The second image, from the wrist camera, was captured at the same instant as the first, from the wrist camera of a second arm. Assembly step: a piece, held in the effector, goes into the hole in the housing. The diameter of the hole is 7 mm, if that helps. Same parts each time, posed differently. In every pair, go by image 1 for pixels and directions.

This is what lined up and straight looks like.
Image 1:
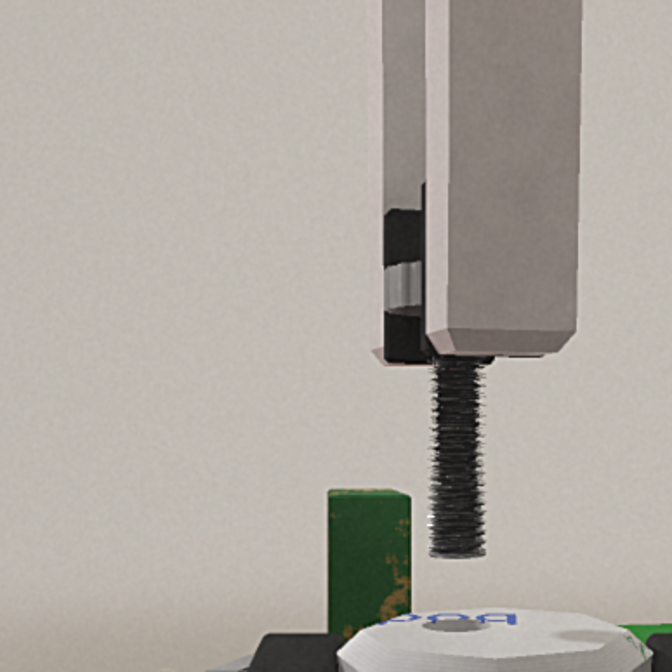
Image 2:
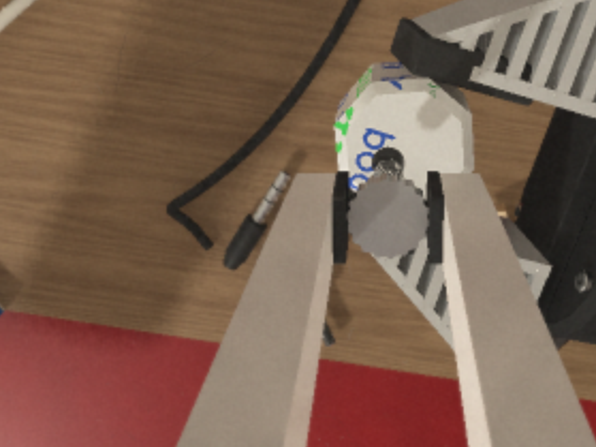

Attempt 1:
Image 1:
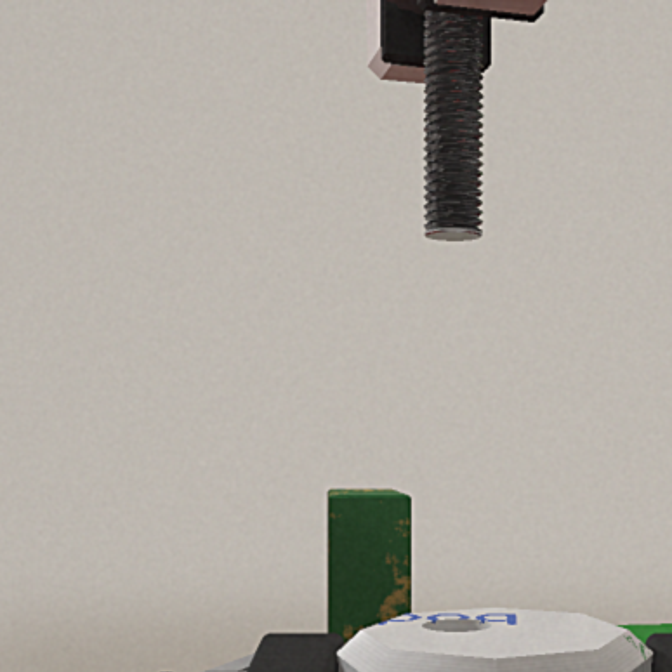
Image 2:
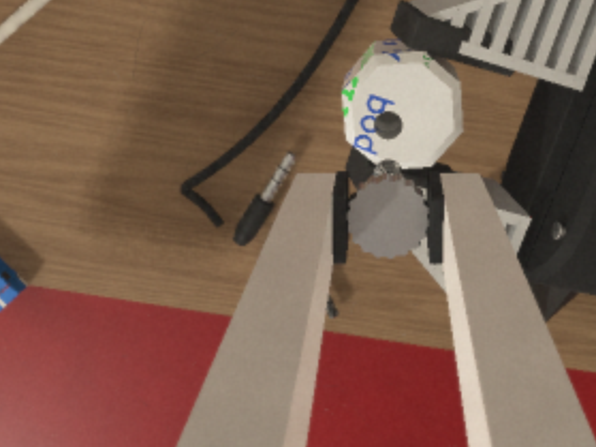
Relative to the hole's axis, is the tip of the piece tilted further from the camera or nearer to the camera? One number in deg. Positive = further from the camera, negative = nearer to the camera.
0
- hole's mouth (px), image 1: (457, 625)
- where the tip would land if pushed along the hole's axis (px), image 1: (453, 625)
